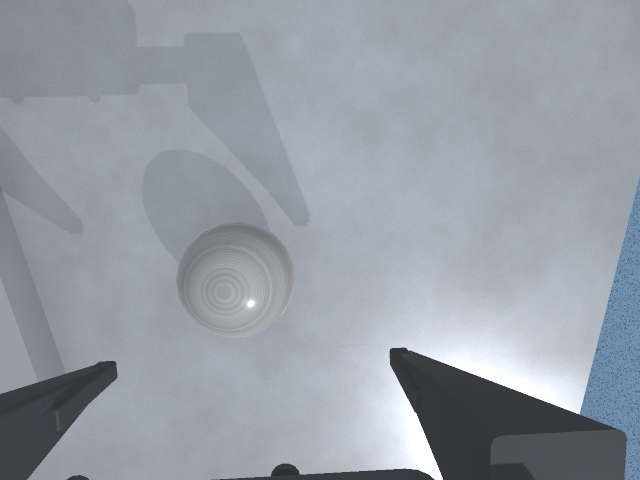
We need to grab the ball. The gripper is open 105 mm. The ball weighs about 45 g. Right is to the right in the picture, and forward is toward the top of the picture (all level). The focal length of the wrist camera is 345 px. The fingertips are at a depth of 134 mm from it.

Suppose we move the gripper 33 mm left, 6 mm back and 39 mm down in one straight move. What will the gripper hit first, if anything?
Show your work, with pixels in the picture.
Path of the gripper's tip: [255, 362] to [200, 339]
Height above the table: 54 mm to 15 mm
Nothing is in the way.
Answer: Nothing
